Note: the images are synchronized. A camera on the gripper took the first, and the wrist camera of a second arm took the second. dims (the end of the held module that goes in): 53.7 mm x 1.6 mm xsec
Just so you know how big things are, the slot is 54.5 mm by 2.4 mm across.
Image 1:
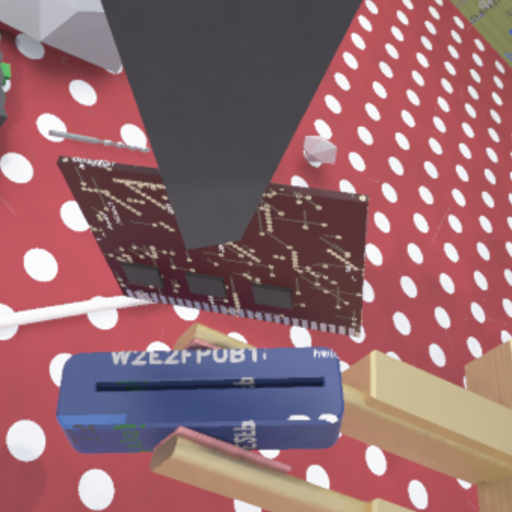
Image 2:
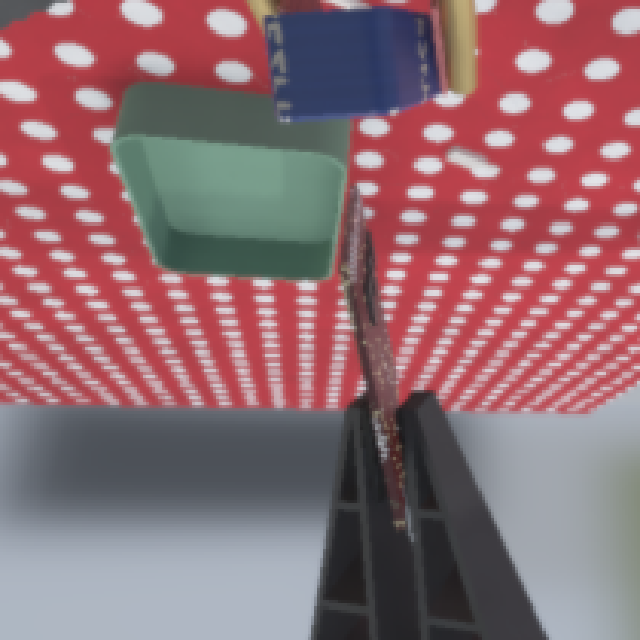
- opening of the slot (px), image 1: (209, 383)
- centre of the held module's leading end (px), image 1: (238, 313)
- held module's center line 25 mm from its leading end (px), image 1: (223, 254)
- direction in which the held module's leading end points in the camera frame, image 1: [0.12, 0.53, 0.84]
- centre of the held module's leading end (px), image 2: (349, 217)
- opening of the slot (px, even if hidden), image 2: (382, 102)
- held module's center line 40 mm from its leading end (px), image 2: (389, 401)
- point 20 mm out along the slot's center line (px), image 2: (392, 202)
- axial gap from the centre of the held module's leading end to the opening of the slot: 2.09 cm
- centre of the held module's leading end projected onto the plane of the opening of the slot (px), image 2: (337, 107)
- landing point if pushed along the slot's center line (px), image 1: (241, 358)
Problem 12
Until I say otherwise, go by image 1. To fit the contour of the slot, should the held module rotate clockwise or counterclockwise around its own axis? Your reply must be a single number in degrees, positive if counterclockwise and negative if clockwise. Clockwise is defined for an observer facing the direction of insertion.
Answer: 15
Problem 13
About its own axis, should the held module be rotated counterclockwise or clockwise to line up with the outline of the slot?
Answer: counterclockwise
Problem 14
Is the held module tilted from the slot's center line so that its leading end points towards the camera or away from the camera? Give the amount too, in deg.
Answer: away, 4 degrees
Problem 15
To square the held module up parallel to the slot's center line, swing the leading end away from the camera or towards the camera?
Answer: towards
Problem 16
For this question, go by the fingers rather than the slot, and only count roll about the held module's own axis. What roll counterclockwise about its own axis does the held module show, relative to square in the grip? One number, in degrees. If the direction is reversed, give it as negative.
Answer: -26
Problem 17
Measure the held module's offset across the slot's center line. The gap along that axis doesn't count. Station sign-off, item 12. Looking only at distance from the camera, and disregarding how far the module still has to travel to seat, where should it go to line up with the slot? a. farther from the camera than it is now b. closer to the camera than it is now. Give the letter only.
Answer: b
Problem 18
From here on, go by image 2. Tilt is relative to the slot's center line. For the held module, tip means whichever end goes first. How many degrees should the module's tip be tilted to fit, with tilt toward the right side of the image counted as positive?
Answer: 5°
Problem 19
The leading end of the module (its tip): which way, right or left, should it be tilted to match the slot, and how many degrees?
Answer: Right, 5°
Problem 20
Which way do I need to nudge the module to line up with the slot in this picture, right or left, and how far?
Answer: Right, 8.5 mm
